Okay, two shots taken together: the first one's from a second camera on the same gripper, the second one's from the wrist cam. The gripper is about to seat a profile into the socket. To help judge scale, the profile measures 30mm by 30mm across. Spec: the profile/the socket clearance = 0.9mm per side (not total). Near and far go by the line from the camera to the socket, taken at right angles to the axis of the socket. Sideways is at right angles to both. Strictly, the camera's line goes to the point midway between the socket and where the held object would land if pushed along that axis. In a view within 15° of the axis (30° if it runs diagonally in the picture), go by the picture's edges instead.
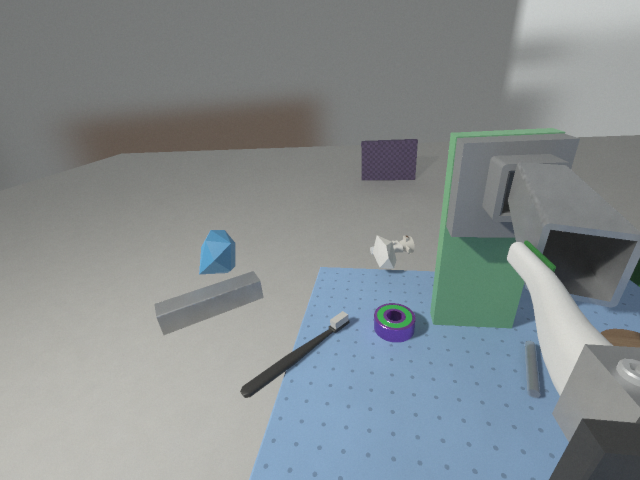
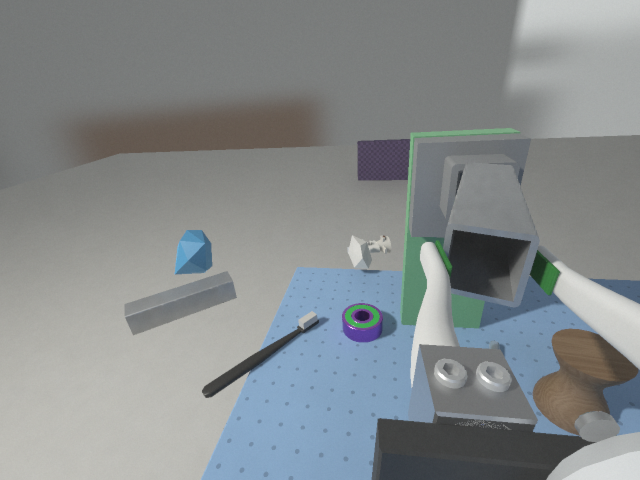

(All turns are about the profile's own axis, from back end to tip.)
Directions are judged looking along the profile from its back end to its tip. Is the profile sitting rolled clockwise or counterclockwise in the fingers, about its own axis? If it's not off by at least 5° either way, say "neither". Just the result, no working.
neither
